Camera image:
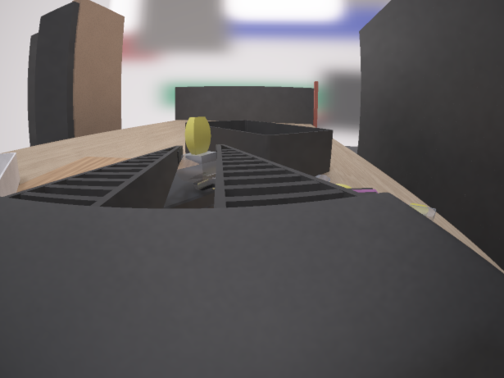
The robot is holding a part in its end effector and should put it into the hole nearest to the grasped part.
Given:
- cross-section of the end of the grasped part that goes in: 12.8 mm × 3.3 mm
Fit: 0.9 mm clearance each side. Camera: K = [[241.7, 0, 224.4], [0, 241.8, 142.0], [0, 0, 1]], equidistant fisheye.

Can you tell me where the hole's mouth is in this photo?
(207, 186)
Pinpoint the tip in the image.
(201, 187)
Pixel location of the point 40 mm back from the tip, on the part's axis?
(197, 127)
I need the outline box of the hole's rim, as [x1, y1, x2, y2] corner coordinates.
[197, 183, 217, 190]
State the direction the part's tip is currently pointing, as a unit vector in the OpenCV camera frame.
[0.05, 0.99, 0.11]
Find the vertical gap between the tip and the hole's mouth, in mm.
1.9 mm
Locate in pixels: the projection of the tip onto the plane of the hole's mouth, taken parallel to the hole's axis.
(201, 190)
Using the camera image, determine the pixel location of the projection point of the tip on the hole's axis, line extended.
(207, 184)
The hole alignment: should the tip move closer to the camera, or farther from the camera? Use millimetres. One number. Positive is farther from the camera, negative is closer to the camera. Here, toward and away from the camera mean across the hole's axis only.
6.6
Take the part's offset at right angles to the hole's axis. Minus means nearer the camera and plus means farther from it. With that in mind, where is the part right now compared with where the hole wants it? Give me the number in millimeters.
-6.6 mm
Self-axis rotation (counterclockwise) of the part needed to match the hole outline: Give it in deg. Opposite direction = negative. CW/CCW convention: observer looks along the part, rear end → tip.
-12
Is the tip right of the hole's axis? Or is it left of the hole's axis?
Left
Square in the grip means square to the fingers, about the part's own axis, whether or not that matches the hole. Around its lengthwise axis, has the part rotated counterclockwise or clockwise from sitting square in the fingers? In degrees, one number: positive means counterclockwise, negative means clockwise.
-31
